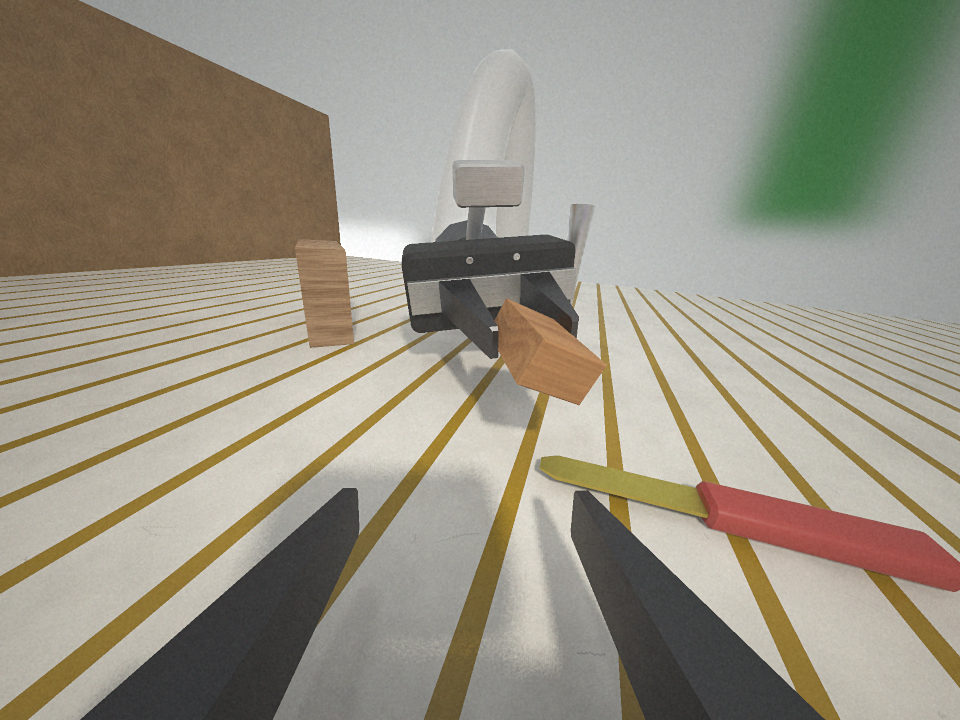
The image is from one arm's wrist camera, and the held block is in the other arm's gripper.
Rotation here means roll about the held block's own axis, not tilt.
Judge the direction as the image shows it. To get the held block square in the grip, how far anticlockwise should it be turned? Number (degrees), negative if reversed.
29
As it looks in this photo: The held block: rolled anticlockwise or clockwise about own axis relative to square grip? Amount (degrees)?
Clockwise, 29°
